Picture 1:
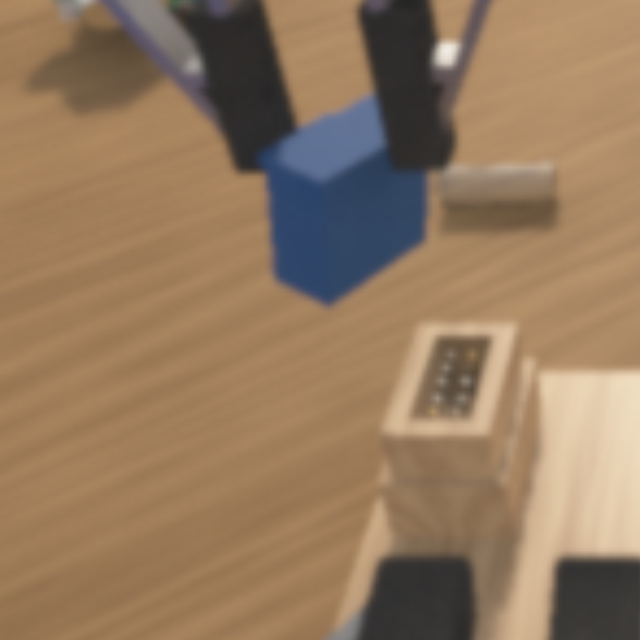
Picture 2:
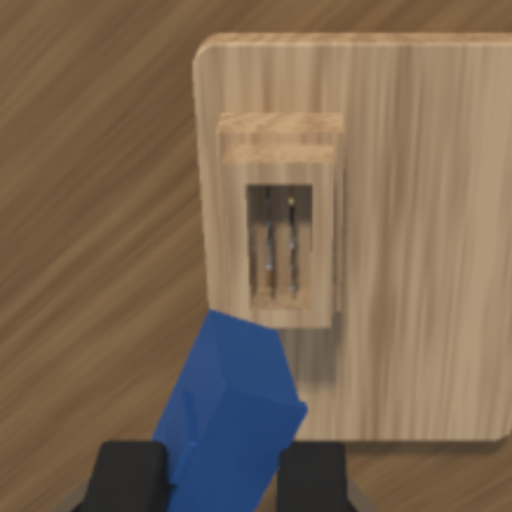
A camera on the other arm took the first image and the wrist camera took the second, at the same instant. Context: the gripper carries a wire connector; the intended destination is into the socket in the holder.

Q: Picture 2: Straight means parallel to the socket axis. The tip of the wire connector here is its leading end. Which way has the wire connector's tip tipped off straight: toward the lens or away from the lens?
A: Away from the lens, by 1.8°.

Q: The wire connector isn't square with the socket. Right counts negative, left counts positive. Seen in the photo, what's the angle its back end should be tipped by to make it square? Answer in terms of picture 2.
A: 10.6°

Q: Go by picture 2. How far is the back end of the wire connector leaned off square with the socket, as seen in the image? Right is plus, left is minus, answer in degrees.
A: 10.6°

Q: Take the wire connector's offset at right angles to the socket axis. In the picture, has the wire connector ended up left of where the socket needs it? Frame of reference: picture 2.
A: Yes

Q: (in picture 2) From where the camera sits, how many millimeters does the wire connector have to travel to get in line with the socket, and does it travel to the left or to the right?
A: 8 mm, to the right

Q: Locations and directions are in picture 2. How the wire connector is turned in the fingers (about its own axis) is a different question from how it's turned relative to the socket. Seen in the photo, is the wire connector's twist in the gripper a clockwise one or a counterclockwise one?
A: It's a clockwise twist.

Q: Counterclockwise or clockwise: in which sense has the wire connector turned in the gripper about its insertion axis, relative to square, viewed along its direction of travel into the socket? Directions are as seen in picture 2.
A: Clockwise

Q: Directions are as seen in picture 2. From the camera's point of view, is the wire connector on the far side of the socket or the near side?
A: The far side

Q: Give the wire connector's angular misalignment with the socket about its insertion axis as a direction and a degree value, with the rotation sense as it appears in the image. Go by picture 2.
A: clockwise 25.4 deg

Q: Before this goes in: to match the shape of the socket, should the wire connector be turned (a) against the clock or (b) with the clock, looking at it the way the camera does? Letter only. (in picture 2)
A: a

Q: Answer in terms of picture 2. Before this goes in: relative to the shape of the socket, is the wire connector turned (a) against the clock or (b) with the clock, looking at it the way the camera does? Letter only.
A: b
